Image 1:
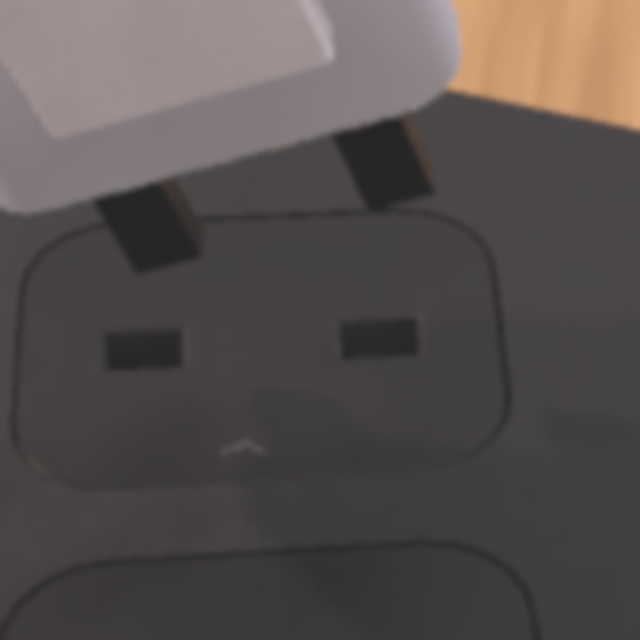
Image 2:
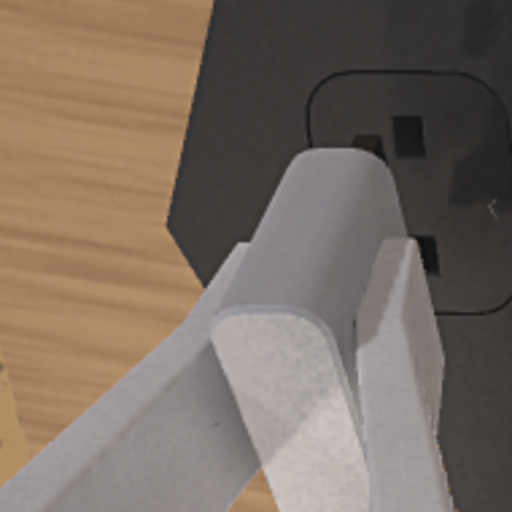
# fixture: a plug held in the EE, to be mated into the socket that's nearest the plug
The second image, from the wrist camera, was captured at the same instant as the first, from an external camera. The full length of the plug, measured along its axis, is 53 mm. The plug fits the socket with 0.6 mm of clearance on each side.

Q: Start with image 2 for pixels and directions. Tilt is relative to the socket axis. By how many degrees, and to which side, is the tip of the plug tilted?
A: 4° to the left
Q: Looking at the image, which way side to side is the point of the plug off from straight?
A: Left
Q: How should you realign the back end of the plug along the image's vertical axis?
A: Tilt it up
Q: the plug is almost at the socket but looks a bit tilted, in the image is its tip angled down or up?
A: its tip is angled up.
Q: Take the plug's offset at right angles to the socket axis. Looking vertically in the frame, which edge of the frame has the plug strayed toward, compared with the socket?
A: The top edge
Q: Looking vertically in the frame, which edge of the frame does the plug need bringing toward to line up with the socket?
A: The bottom edge
